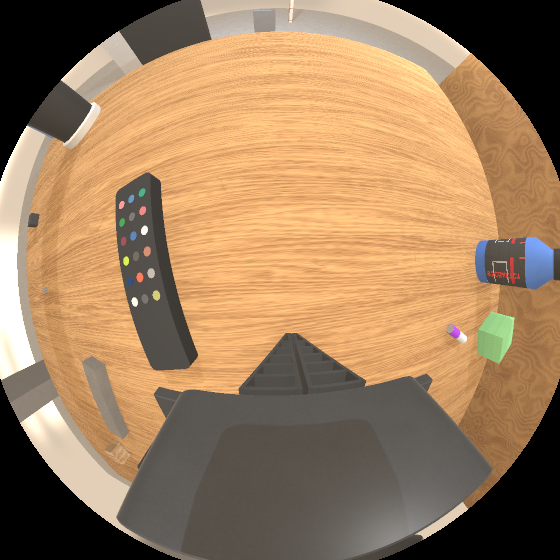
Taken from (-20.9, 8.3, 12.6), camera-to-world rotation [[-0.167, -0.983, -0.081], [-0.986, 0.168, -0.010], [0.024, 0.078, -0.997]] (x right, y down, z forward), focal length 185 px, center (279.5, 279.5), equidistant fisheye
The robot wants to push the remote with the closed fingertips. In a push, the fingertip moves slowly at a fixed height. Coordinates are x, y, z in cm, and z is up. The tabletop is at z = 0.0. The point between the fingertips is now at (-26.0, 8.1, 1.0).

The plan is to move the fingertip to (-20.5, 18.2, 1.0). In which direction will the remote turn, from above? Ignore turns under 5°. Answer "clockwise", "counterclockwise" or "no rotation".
clockwise

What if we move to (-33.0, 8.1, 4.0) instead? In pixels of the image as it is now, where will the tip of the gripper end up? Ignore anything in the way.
(308, 438)
